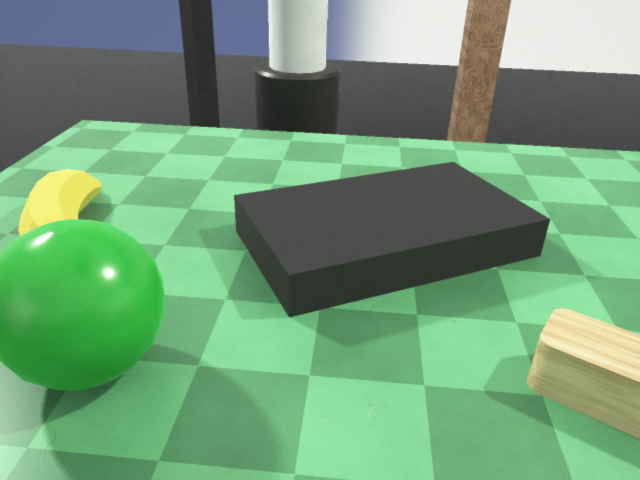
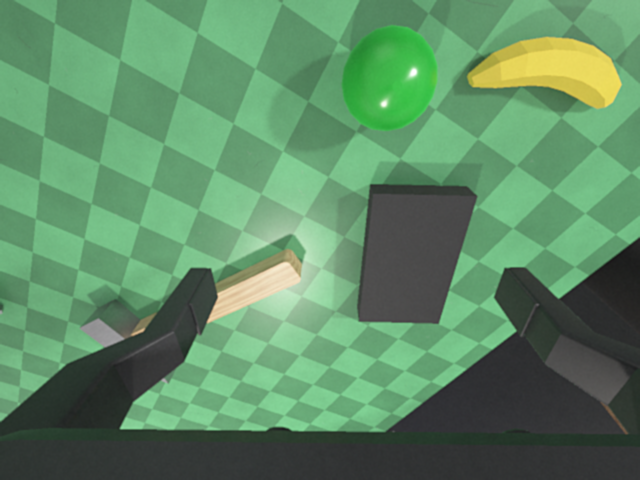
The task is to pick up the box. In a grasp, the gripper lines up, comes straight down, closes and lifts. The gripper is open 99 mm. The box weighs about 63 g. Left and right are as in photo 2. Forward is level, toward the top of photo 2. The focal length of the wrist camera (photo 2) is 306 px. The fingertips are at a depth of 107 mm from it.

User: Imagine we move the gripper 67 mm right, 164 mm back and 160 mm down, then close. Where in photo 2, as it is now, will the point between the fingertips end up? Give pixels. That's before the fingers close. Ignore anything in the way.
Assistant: (396, 308)

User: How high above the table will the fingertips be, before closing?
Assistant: 4 mm

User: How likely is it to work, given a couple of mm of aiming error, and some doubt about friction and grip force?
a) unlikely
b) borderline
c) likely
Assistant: c
